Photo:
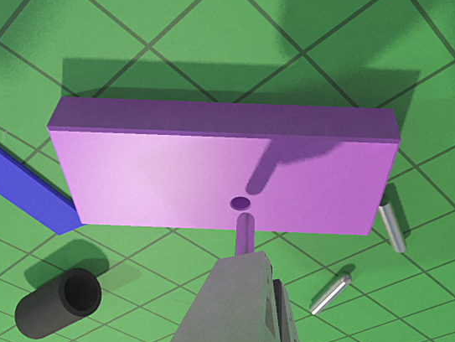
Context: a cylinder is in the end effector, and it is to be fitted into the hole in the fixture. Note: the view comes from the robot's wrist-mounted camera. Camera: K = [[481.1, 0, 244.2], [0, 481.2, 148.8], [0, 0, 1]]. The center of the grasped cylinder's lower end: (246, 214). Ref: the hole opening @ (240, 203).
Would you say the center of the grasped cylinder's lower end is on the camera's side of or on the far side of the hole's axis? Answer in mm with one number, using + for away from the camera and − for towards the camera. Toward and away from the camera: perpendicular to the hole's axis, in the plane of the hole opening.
-0.6
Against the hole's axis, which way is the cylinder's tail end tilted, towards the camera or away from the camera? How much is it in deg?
0.0°
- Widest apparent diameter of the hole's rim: 19 px
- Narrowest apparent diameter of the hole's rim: 12 px
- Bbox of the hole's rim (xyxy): [231, 197, 250, 209]
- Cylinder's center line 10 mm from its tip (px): (244, 245)
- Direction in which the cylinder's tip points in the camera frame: [0.04, -0.70, 0.72]
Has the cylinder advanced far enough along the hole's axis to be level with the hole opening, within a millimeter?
No
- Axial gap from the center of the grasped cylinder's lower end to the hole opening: 4.0 mm
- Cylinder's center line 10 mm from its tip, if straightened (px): (244, 245)
